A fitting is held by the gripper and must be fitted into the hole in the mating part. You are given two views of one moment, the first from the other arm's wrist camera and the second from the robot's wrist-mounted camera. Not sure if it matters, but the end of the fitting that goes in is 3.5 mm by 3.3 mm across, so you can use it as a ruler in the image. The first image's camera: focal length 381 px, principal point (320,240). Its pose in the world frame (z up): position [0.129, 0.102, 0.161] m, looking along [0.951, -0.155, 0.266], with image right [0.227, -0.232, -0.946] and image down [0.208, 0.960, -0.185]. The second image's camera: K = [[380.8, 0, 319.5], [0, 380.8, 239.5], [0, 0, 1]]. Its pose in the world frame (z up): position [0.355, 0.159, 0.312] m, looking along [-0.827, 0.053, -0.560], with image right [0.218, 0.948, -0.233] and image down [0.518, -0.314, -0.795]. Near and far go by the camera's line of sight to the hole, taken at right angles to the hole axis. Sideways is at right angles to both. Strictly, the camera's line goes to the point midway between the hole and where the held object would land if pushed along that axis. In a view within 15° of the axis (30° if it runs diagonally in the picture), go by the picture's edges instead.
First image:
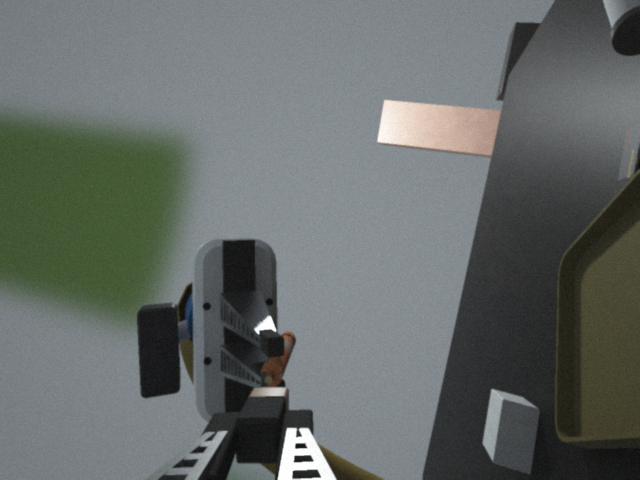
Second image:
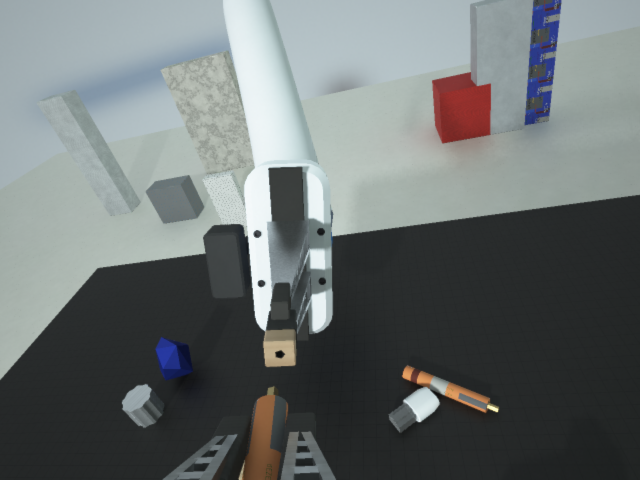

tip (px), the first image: (268,380)
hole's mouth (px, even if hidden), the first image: (271,405)
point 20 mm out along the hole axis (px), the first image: (279,384)
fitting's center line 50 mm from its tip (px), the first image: (284,347)
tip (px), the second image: (272,390)
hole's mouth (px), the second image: (279,354)
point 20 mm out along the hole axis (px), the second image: (275,392)
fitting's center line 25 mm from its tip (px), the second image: (265,460)
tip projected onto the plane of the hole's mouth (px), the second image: (278,344)
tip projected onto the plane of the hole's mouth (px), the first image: (256,404)

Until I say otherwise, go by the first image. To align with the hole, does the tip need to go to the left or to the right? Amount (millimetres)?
right, 4.4 mm
